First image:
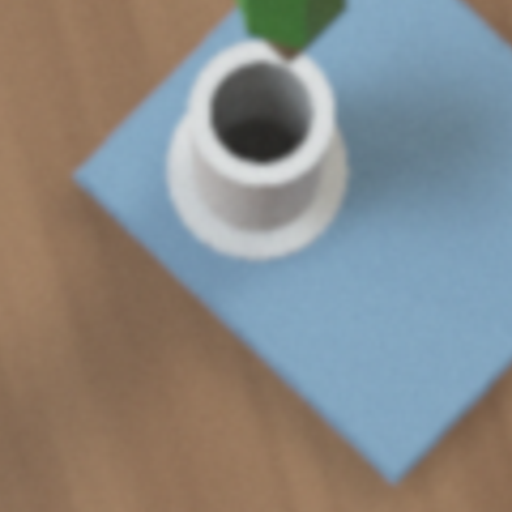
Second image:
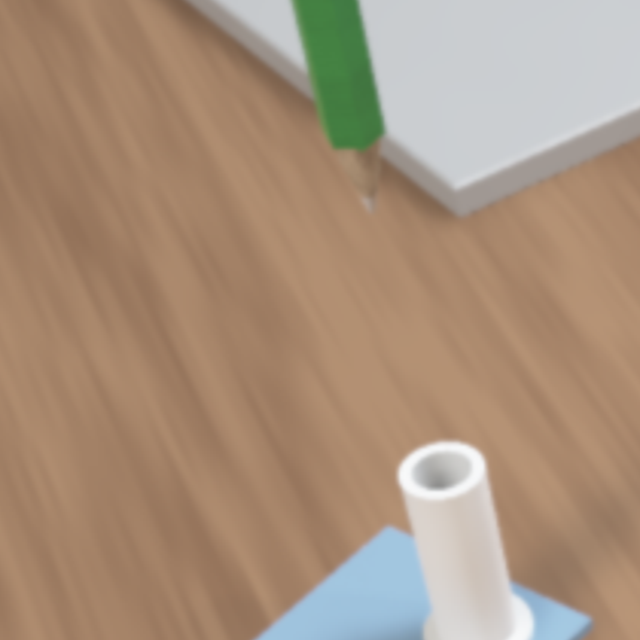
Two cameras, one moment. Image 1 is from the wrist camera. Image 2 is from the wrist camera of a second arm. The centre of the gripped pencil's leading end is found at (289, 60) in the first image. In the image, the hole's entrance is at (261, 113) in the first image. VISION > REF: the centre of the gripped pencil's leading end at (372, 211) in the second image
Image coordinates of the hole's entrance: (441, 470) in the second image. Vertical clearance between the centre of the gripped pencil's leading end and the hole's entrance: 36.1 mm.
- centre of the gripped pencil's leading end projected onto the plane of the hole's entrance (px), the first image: (279, 150)
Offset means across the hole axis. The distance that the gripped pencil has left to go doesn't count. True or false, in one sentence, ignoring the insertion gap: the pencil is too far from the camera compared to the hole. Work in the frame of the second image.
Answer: True, it is too far from the camera.
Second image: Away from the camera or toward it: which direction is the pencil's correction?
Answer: Toward the camera.
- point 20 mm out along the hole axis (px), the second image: (411, 339)
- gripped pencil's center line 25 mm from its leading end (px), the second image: (330, 26)
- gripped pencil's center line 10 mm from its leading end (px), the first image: (288, 4)
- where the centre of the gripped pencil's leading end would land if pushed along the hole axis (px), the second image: (430, 458)
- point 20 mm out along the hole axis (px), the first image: (265, 63)
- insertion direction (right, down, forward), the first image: [-0.03, 0.08, 1.00]
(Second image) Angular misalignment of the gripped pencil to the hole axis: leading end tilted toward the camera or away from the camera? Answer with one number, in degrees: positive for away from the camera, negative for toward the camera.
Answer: 9
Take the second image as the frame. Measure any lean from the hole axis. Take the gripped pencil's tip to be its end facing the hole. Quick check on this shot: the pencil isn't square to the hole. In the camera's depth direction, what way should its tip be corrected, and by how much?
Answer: Toward the camera, 9°
